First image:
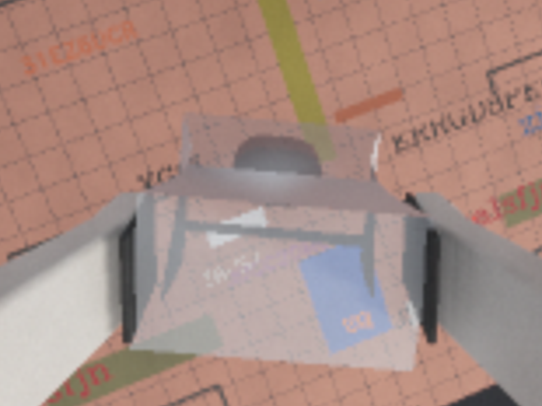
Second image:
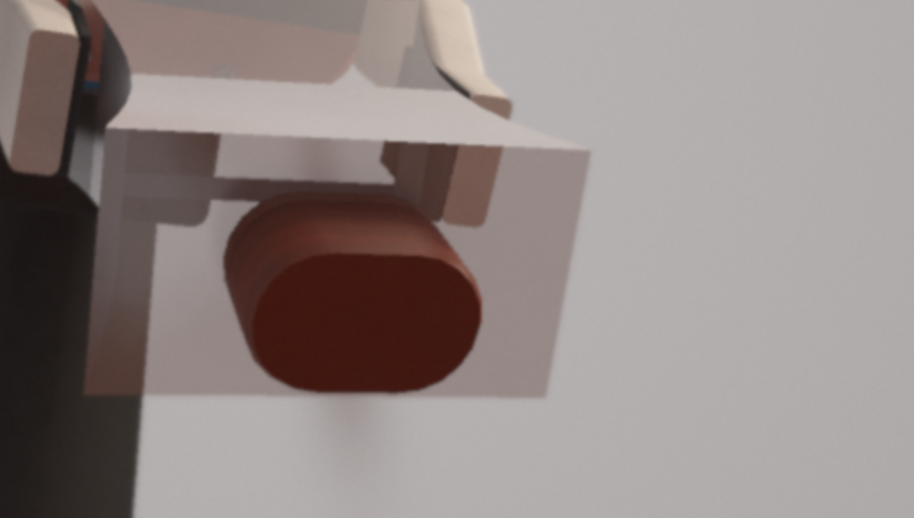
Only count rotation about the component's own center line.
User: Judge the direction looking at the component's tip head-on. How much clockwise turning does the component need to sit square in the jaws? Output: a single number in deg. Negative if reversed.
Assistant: +5

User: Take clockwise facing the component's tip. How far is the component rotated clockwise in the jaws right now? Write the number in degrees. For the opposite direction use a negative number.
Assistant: -5

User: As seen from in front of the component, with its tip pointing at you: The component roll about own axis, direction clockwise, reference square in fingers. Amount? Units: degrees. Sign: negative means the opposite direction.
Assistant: -5

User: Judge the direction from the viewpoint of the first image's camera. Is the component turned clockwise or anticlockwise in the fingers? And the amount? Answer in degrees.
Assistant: 5 degrees clockwise
